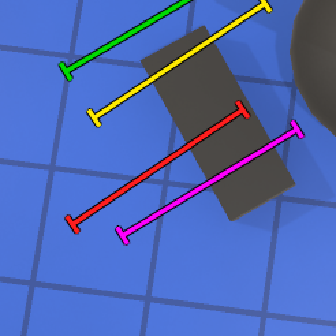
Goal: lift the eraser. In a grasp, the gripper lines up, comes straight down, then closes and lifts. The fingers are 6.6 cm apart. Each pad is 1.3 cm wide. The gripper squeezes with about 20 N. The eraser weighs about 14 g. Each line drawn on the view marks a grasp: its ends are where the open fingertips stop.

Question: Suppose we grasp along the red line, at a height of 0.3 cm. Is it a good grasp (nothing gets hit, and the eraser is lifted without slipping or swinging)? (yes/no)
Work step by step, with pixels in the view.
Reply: Open fingertips: (72, 224) and (242, 109)
Way in: a finger hits the eraser at (235, 86).
Answer: no
